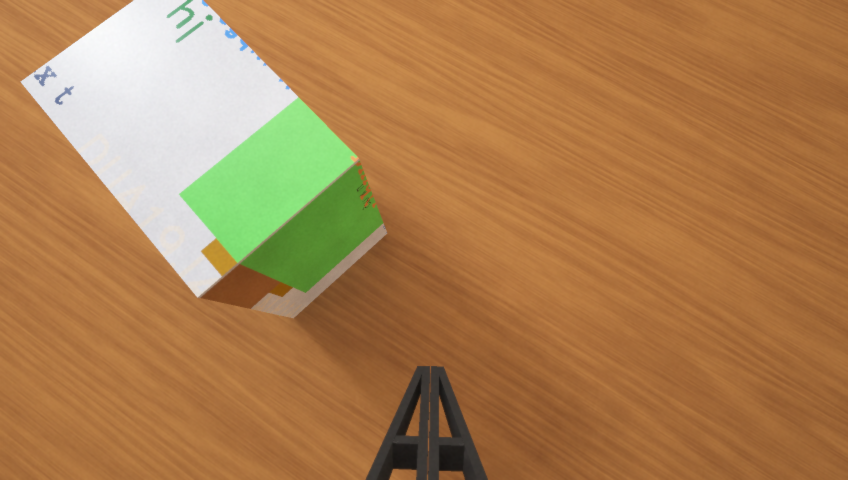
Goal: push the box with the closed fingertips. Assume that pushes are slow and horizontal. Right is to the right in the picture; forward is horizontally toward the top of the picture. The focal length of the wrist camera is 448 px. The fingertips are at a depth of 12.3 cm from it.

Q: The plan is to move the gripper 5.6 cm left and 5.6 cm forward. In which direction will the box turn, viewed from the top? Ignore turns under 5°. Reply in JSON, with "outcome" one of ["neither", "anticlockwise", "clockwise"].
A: {"outcome": "neither"}

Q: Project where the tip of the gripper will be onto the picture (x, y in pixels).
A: [247, 184]
